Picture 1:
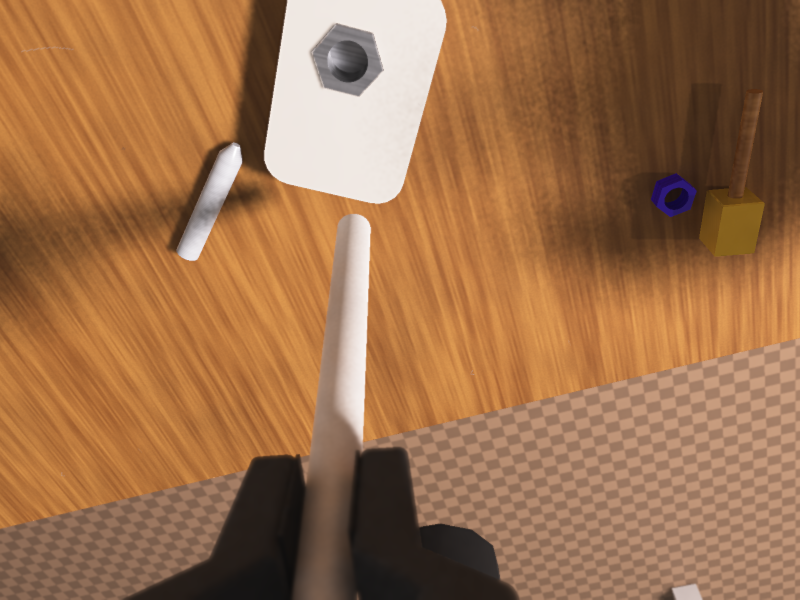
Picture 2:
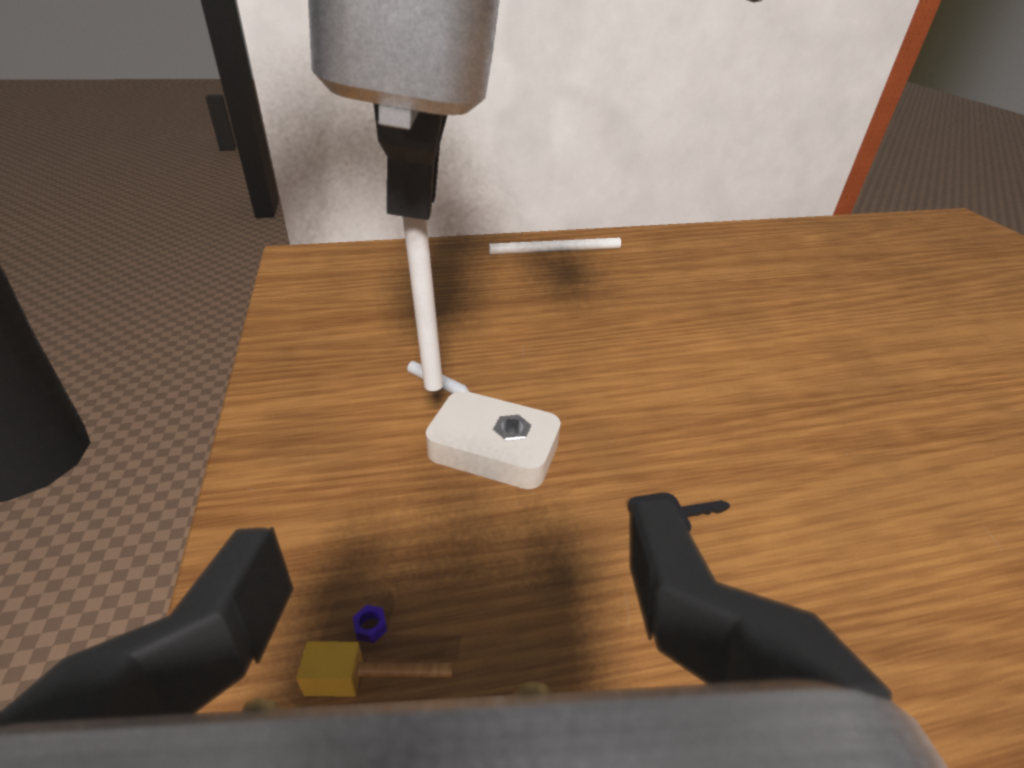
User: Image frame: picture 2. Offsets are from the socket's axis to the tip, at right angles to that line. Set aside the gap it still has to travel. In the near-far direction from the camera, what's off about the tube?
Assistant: It's too far from the camera.

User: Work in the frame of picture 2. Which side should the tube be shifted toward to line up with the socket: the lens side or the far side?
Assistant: the lens side

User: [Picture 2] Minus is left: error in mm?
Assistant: -43.9 mm

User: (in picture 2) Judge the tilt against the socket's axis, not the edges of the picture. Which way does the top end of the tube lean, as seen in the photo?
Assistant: Left
